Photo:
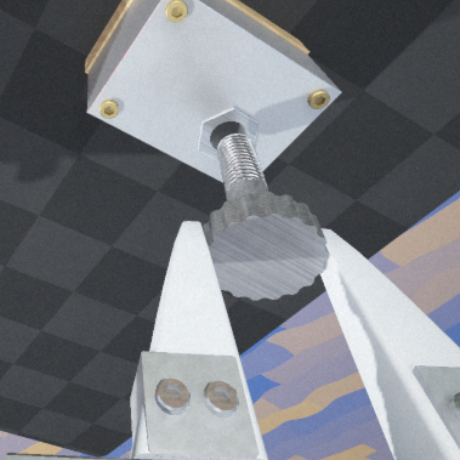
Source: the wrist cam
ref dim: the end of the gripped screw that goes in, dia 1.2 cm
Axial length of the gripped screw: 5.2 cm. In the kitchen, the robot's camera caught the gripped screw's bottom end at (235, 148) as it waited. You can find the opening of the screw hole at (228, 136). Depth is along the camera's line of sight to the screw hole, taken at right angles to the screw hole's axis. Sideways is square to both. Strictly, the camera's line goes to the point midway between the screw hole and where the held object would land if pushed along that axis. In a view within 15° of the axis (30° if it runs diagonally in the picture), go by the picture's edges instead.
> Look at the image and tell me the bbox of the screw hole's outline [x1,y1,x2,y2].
[209, 121, 246, 151]

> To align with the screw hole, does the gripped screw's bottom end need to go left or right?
left

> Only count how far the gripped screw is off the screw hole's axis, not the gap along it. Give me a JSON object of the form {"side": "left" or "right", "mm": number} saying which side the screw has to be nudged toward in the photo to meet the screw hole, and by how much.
{"side": "left", "mm": 0.7}

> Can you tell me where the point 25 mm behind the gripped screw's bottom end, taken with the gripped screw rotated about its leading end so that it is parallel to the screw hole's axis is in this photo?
(255, 196)

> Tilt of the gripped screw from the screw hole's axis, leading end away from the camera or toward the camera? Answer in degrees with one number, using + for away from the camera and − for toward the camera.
+4

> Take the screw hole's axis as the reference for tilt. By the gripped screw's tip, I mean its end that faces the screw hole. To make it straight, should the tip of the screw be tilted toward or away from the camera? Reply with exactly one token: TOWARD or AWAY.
TOWARD

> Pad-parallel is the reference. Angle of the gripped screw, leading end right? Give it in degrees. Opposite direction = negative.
+6

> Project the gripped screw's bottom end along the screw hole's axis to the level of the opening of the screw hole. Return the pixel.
(228, 133)

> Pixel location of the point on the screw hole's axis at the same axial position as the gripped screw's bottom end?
(234, 152)

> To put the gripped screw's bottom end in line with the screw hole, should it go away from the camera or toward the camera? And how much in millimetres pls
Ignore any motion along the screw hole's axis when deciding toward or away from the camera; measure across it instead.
1.4 mm away

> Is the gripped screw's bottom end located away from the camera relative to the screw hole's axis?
no

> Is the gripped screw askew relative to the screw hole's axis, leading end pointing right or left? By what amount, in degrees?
4 degrees right

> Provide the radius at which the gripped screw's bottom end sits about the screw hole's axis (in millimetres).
1.5
